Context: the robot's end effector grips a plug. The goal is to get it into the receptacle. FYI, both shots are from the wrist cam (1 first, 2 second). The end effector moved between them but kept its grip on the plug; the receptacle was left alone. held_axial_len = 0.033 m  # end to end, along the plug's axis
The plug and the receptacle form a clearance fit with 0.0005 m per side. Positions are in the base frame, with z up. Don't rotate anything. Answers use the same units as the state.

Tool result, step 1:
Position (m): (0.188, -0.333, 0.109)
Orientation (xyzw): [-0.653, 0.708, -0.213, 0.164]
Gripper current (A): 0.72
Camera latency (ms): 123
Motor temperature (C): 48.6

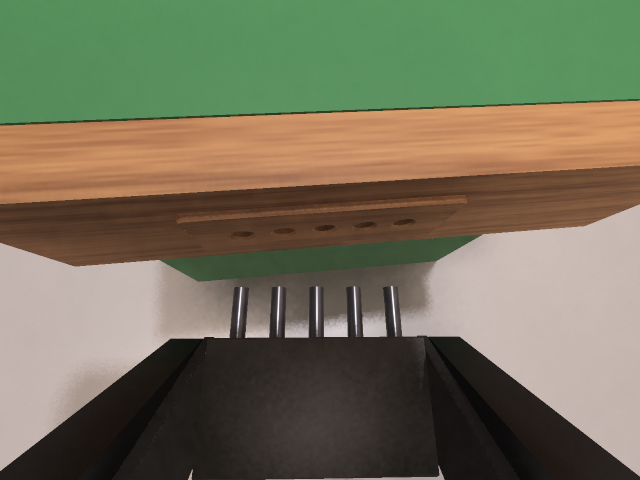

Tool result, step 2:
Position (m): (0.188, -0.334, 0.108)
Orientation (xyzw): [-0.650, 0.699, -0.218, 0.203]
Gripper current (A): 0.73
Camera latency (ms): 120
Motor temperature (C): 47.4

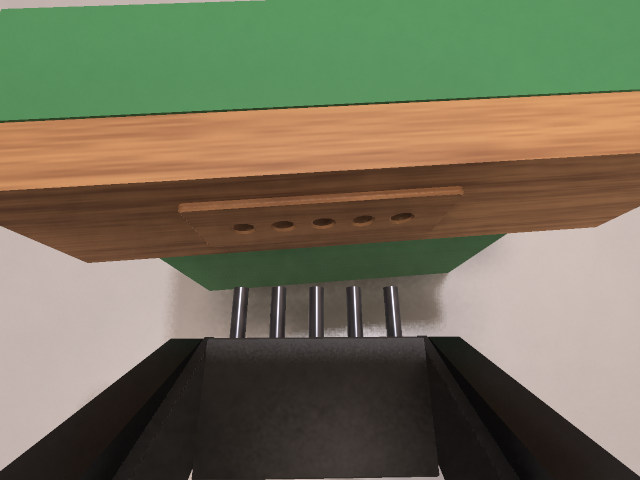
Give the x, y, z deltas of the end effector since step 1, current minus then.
(0.000, -0.001, -0.001)
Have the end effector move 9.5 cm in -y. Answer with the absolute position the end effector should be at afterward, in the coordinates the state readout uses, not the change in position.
(0.188, -0.429, 0.108)
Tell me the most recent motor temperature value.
47.4 C
